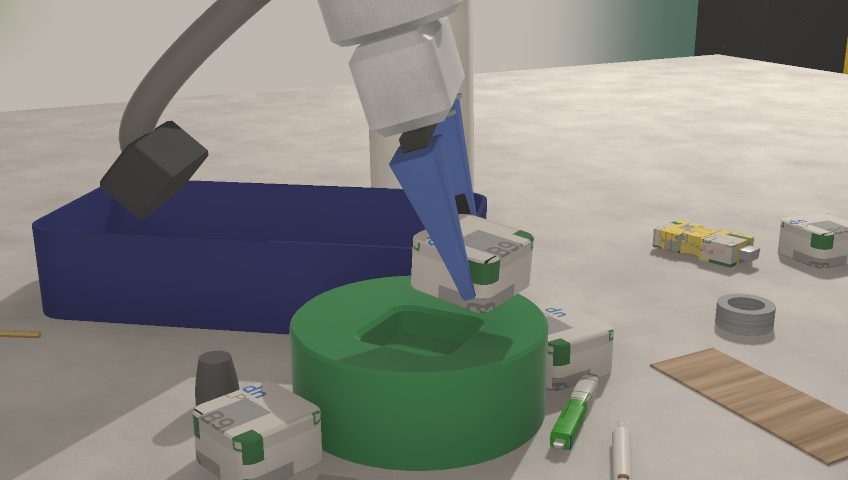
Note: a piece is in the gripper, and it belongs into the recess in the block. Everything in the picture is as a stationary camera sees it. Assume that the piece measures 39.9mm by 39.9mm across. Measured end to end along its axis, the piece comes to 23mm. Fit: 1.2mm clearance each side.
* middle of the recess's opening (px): (420, 328)
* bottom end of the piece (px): (470, 285)
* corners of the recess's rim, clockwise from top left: (352, 337), (401, 304), (486, 320), (442, 356)
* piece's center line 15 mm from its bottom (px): (472, 253)
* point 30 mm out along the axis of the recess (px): (420, 262)
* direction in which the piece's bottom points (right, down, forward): [-0.05, 0.92, 0.39]
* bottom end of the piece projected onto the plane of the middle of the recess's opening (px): (470, 324)
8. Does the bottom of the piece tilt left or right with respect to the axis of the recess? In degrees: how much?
3° left
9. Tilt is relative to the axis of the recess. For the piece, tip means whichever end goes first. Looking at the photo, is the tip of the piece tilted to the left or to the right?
To the left.
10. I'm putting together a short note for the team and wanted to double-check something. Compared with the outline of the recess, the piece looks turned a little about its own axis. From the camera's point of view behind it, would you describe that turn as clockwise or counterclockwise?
Clockwise
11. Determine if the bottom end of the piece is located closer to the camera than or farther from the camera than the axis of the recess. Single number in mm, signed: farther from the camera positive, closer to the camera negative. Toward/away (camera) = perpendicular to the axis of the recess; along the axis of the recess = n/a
4.8
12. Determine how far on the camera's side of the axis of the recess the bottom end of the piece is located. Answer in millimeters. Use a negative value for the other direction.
-4.8
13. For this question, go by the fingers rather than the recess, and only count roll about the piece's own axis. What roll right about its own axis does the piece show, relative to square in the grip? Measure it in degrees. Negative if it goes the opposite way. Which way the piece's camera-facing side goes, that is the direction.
-30
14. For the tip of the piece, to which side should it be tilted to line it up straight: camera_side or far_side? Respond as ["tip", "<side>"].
["tip", "camera_side"]
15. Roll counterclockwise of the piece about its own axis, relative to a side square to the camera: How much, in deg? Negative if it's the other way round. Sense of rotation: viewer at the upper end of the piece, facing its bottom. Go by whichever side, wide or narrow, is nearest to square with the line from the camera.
-33
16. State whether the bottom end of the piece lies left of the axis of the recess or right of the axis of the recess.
right
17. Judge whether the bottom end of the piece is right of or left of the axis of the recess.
right
